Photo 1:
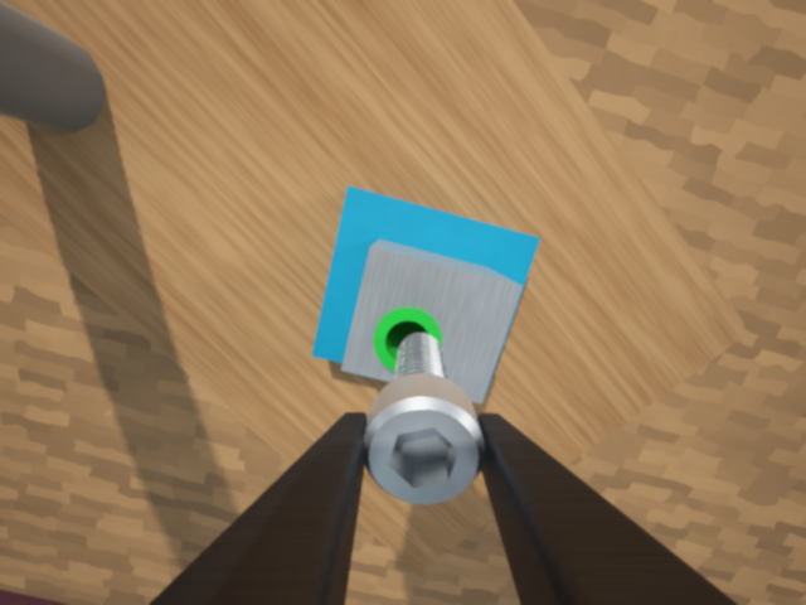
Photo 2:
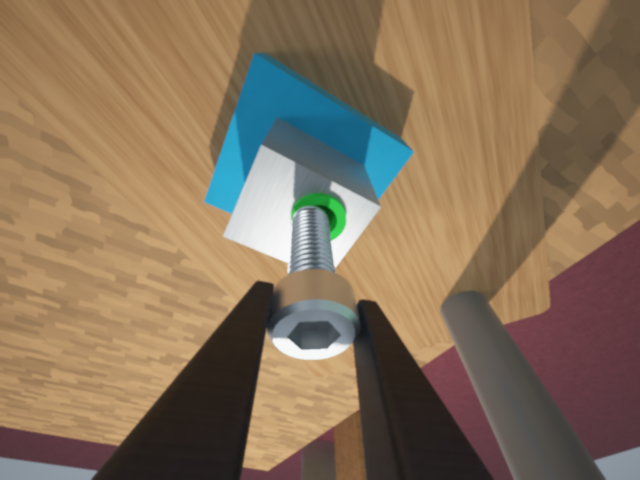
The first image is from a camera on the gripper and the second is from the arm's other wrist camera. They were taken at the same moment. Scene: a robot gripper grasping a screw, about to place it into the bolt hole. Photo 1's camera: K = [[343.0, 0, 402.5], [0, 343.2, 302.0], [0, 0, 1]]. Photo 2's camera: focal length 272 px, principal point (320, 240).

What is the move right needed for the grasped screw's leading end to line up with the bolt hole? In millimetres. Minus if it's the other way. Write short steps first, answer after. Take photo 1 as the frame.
Tip at (419, 352), bolt hole at (407, 342)
Gap along the axis ≈ 6.1 mm
Pushed straight in, it lands at (419, 347)
Its miss has a component of 10.9 px right
Scale that way ≈ 2.16 px/mm
Offset = 10.9 / 2.16 = 5.0 mm
=> -5.0
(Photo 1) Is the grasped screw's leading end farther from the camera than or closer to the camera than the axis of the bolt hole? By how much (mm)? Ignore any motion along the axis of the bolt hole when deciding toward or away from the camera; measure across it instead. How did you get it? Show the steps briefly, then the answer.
Photo 1: tip at (419, 352), bolt hole at (407, 342)
Photo 2: tip at (310, 221), bolt hole at (318, 221)
Let g be the gap along the axis, d the offset away from photo 1's camera, and s the offset to the right in photo 1
s ≈ 5.0 mm
In photo 1 it looks 4.8 mm out along the axis: 0.34 g + 0.94 d - 0.04 s = 4.8
In photo 2 it looks -0.2 mm out along the axis: 0.52 g - 0.84 d - 0.14 s = -0.2
Solving: g = 6.0 mm, d = 3.1 mm
=> 3.1 mm farther
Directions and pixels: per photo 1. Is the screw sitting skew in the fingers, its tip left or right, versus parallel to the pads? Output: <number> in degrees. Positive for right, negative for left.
+2
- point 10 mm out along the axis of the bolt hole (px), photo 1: (408, 350)
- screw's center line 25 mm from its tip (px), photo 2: (311, 250)
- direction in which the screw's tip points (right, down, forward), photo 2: [-0.05, -0.59, 0.81]
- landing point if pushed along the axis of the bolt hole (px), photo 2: (310, 215)
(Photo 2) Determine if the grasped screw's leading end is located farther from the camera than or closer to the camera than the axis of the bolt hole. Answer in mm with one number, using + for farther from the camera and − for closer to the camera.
-3.8
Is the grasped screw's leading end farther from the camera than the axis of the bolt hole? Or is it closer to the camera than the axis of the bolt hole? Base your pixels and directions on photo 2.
closer
